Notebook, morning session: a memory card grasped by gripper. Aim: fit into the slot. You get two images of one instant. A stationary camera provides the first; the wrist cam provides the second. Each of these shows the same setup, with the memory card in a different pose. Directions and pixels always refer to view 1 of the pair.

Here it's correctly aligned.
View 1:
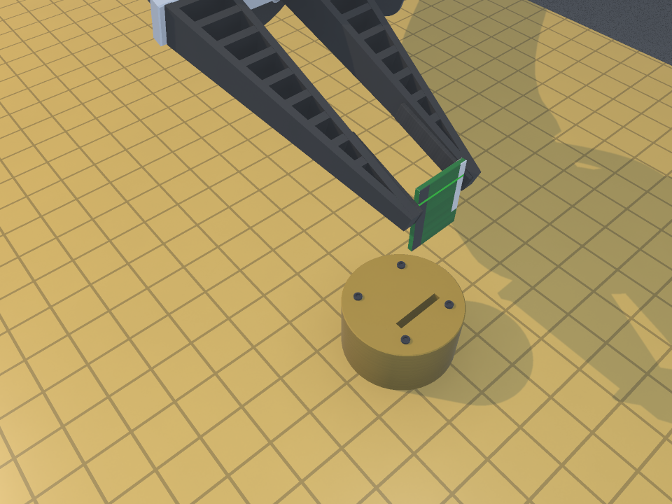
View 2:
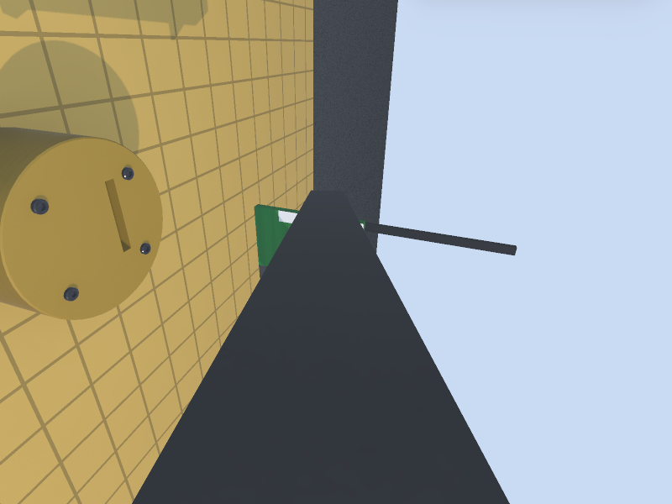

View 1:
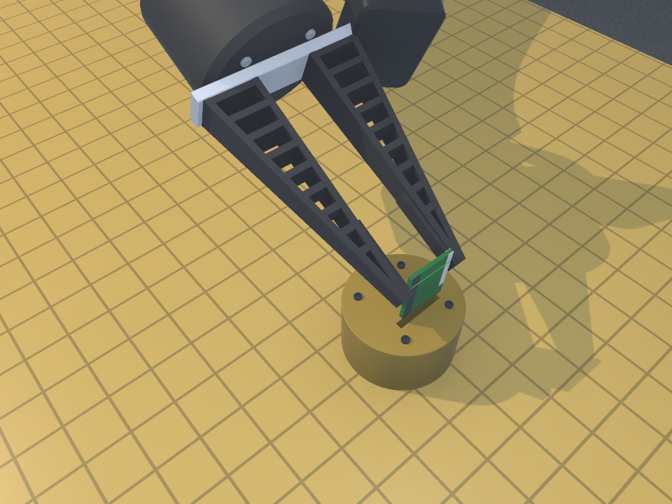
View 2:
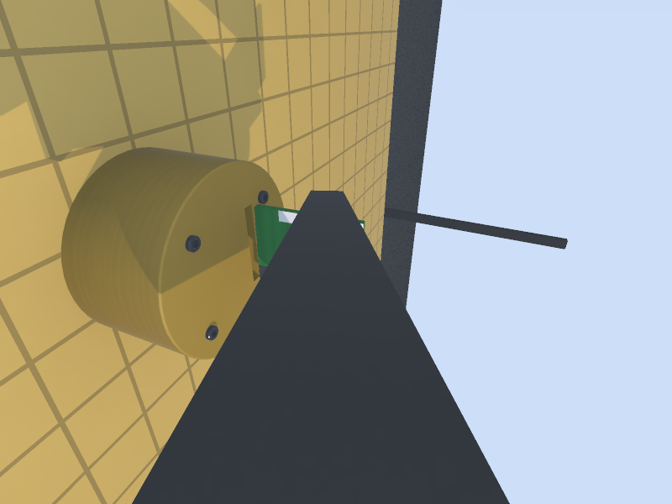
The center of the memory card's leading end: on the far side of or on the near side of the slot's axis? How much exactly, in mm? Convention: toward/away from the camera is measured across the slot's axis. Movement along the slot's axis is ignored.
Far side, 2.0 mm
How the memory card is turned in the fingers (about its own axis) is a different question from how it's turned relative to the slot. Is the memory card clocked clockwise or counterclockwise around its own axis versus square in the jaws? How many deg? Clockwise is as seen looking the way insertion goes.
0.0°
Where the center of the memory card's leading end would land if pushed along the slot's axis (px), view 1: [419, 307]

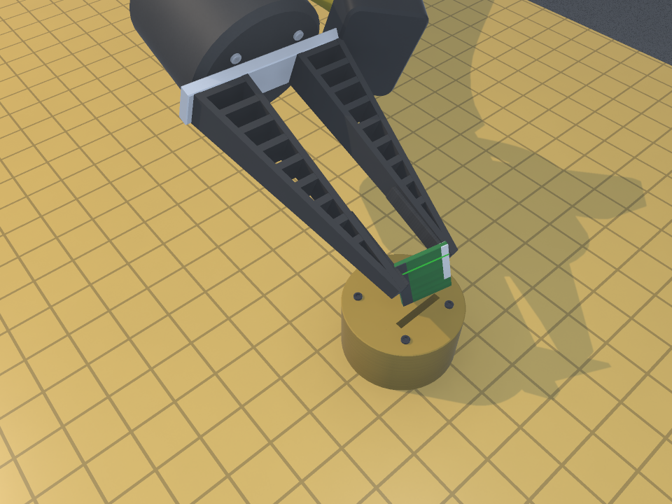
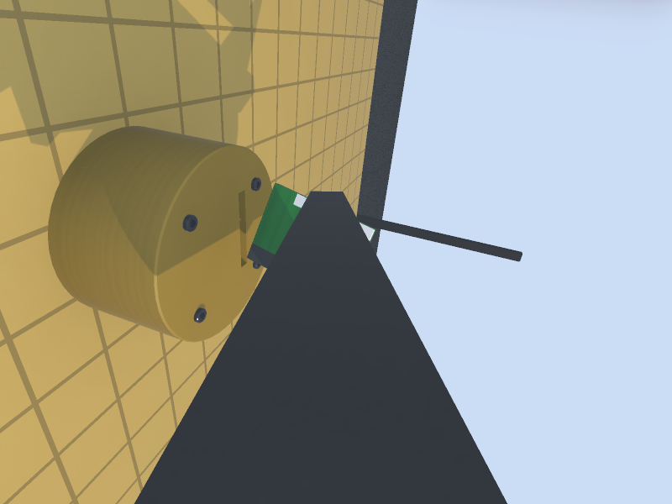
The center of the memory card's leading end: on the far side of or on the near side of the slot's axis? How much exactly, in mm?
Far side, 4.6 mm
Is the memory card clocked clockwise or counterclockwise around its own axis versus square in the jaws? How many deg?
Clockwise, 21.4°
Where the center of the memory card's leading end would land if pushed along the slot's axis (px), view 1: [425, 303]
